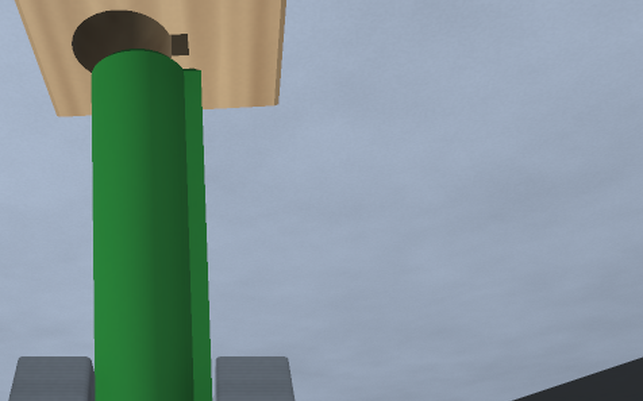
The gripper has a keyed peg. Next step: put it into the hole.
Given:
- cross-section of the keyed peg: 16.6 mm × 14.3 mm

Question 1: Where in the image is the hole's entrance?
(122, 48)
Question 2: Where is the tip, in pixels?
(138, 73)
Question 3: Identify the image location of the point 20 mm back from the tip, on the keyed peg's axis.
(141, 197)
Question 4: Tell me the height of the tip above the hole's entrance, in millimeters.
2.1
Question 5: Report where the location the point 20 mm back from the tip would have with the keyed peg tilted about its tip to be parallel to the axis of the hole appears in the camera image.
(139, 190)
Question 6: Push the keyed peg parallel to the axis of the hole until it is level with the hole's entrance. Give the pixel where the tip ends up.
(138, 61)
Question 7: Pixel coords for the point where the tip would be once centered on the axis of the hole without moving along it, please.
(122, 60)
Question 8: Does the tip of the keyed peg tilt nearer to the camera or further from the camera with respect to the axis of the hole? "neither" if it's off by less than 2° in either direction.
Nearer
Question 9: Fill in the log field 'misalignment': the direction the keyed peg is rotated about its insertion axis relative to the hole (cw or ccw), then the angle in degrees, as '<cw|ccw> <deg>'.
cw 3
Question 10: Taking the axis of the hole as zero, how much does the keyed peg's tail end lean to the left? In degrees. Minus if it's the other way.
-1
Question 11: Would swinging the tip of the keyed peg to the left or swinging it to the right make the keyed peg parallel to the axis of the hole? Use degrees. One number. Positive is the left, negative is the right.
-1
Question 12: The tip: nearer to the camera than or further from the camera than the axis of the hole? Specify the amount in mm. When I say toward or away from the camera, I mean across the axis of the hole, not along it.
2.7 mm further
